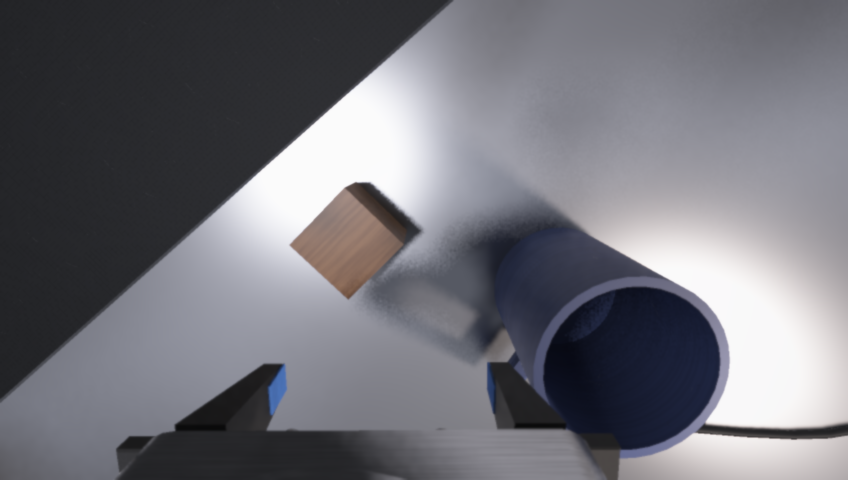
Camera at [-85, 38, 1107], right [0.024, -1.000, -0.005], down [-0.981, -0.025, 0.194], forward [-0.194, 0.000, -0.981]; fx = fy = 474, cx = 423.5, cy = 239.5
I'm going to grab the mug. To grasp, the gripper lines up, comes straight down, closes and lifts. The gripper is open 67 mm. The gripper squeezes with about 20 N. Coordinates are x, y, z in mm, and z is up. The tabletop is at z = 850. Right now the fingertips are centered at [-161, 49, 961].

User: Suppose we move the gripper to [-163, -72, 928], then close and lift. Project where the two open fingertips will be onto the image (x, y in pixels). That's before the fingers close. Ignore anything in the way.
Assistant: [612, 351] and [779, 350]

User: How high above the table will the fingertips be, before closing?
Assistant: 78 mm

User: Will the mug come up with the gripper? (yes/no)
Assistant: yes

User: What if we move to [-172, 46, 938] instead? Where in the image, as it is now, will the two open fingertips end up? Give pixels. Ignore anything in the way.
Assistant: [312, 375] and [486, 374]

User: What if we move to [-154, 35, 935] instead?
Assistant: [341, 329] and [515, 328]

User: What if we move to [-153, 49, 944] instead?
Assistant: [298, 335] and [482, 333]

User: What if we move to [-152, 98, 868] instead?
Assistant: [243, 274] and [371, 273]

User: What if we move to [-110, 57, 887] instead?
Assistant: [312, 198] and [456, 197]

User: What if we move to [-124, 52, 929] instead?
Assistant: [299, 248] and [473, 247]
